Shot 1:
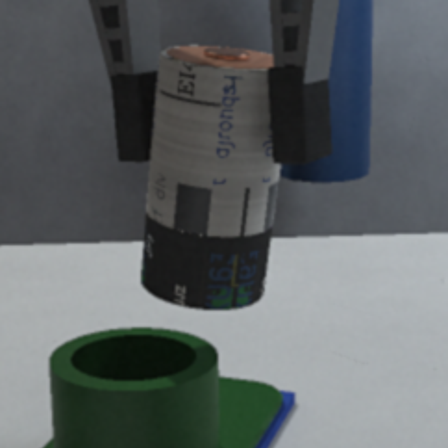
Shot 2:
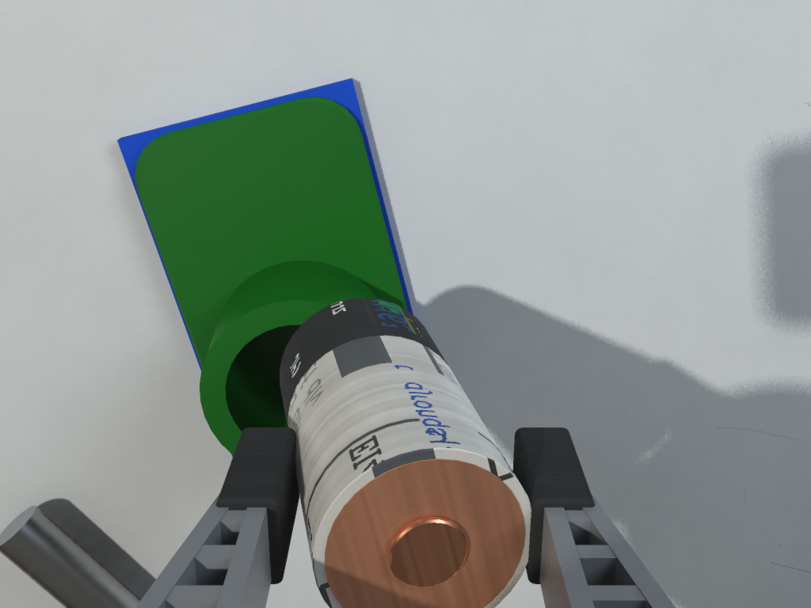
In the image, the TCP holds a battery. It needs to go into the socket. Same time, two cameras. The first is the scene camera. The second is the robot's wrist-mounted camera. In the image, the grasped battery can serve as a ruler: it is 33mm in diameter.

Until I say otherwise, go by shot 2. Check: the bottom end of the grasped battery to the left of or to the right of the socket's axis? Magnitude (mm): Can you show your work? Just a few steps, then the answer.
Tip at (359, 372), socket at (299, 392)
Gap along the axis ≈ 18.2 mm
Pushed straight in, it lands at (357, 337)
Its miss has a component of 56.6 px to the right
Scale that way ≈ 4.39 px/mm
Offset = 56.6 / 4.39 = 12.9 mm
So: 12.9 mm right
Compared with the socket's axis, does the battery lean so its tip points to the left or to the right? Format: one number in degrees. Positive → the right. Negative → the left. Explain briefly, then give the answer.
Tip at (359, 372)
50 mm back along its center line: (410, 507)
If it were straight, that would be at (366, 509)
The difference has a component of 44.3 px to the right
At about 6.44 px/mm, that's 44.3 / 6.44 = 6.9 mm
Its back end leans asin(6.9 / 50) = 8° that way, so its tip points to the left
So: -8
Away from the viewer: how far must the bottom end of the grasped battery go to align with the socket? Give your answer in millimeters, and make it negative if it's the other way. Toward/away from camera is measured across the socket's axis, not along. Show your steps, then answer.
Shot 2: tip at (359, 372), socket at (299, 392)
Shot 1: tip at (201, 286), socket at (133, 356)
Let g be the gap along the axis, d the offset away from shot 2's camera, and s the offset to the right in shot 2
s ≈ 12.9 mm
In shot 2 it looks -5.2 mm out along the axis: 0.45 g + 0.89 d - 0.06 s = -5.2
In shot 1 it looks 17.8 mm out along the axis: 0.93 g - 0.28 d - 0.23 s = 17.8
Solving: g = 18.1 mm, d = -14.1 mm
So: 14.1
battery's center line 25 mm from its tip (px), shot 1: (211, 196)
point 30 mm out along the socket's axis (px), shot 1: (129, 248)
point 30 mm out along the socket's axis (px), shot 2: (293, 459)
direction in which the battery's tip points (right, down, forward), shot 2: [-0.21, -0.35, 0.91]
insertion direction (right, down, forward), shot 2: [-0.07, -0.35, 0.93]
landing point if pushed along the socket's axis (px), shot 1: (203, 350)
